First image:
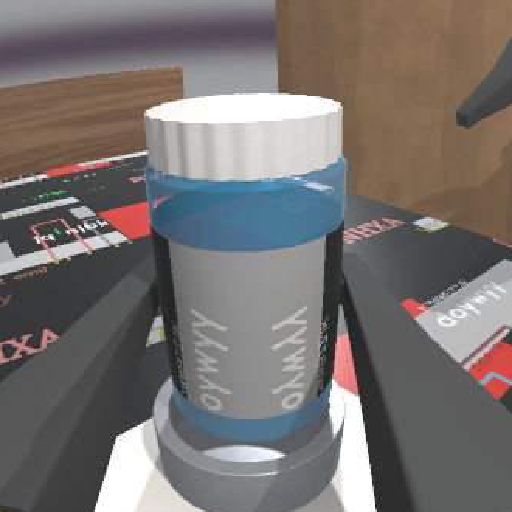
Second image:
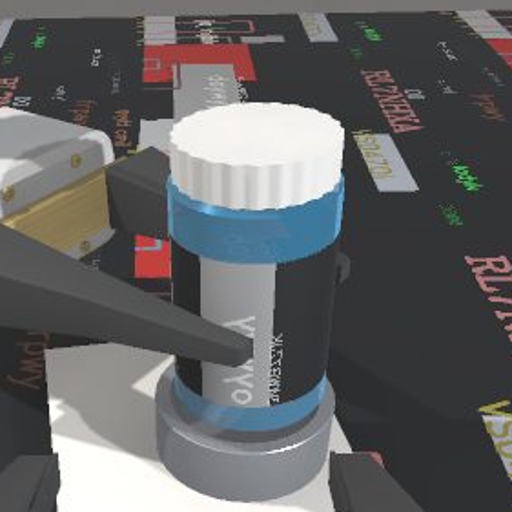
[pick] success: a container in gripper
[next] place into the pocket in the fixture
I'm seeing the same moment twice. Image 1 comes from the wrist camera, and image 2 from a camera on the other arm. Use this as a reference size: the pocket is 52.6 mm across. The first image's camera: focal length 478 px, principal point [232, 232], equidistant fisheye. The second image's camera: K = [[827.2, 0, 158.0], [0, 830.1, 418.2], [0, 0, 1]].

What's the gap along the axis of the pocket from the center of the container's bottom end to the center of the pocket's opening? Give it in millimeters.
4 mm
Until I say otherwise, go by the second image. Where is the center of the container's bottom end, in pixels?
[249, 388]
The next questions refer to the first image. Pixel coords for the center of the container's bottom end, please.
[252, 388]
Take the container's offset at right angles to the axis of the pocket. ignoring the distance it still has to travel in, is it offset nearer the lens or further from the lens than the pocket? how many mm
further from the lens, 2 mm
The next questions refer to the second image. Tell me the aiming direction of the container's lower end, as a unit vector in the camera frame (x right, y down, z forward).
[0.05, 0.78, 0.63]
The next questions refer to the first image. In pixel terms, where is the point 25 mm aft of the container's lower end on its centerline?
[250, 325]
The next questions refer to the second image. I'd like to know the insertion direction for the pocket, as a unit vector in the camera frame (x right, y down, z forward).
[0.02, 0.76, 0.65]
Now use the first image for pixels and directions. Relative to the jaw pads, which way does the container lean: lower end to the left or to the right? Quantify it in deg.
0 deg
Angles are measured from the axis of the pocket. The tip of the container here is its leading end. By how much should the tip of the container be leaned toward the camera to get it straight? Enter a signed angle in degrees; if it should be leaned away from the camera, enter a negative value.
2°
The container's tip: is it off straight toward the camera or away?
Away, by 2°.
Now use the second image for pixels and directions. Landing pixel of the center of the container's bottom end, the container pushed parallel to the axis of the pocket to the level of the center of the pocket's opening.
[248, 397]
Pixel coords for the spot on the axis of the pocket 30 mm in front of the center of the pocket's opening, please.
[249, 320]
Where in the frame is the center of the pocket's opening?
[244, 392]
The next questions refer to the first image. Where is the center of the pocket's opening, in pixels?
[248, 402]
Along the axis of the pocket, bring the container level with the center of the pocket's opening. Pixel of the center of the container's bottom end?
[253, 397]
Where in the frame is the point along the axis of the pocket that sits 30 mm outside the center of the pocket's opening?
[246, 325]
